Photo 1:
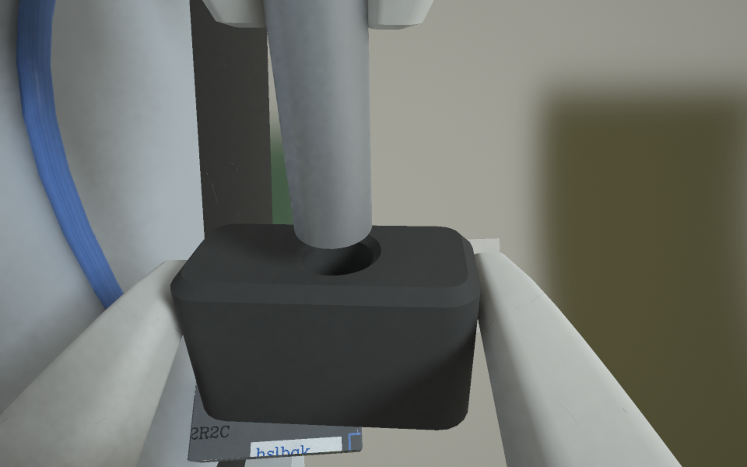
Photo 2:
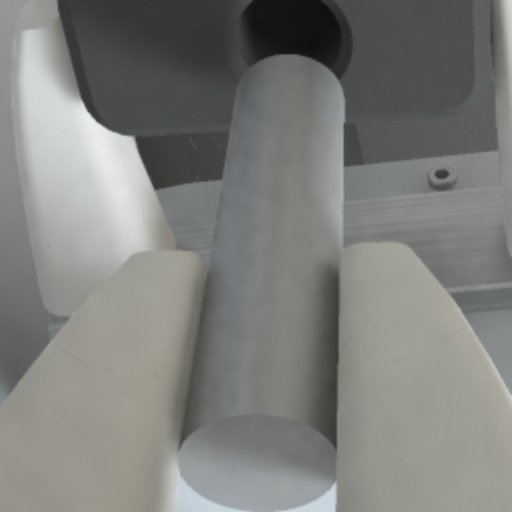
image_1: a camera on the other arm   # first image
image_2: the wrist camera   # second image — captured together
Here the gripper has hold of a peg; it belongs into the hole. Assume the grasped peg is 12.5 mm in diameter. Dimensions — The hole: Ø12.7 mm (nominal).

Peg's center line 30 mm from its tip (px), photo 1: (318,26)

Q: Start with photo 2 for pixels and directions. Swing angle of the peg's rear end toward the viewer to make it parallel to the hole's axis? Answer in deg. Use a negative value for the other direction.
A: 6
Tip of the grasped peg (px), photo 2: (290,100)
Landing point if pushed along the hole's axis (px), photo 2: (294,73)
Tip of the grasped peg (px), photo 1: (333,224)

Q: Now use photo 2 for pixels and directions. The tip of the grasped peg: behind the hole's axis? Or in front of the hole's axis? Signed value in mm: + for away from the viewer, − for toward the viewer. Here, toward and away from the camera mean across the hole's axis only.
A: 3.7

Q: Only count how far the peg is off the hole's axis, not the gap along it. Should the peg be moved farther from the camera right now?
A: No
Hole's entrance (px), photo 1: (337,250)

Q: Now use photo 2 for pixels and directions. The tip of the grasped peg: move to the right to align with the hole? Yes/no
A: No
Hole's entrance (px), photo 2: (288,43)
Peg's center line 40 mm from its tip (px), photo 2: (267,369)
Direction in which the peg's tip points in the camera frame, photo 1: [0.01, 0.81, 0.59]
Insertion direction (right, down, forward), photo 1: [0.02, 0.87, 0.48]
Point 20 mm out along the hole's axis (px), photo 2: (271,124)
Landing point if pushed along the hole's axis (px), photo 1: (336,262)
